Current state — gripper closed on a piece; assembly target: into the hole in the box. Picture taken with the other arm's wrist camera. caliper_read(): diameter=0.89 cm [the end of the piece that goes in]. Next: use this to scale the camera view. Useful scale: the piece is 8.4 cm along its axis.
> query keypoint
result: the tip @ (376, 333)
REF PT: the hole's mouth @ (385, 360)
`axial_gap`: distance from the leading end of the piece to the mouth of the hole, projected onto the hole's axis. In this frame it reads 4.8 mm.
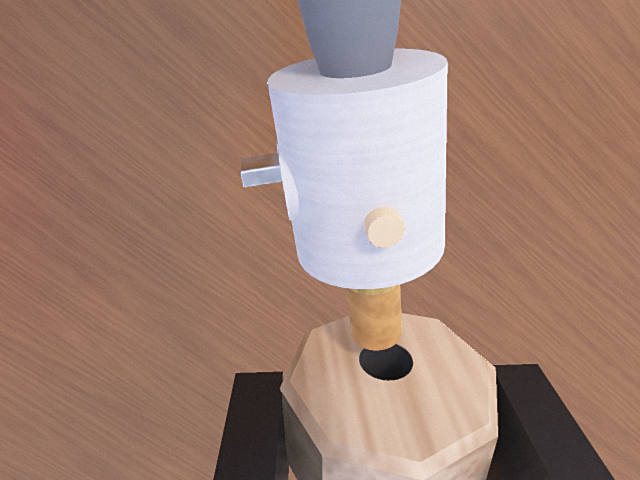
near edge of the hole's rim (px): (384, 379)
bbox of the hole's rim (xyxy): [359, 342, 412, 380]
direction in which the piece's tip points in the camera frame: [0.12, 0.85, 0.52]
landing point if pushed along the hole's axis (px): (375, 353)
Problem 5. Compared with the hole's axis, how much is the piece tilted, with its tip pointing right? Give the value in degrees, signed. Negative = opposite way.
6
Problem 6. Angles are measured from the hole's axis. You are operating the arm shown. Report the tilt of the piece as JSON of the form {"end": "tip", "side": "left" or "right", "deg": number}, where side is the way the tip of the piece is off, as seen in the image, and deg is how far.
{"end": "tip", "side": "right", "deg": 6}
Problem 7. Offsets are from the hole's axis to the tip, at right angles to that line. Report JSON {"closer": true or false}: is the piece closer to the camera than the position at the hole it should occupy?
{"closer": false}
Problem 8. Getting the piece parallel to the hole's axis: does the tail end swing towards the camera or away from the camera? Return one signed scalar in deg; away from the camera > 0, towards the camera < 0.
1
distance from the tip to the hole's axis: 2 mm
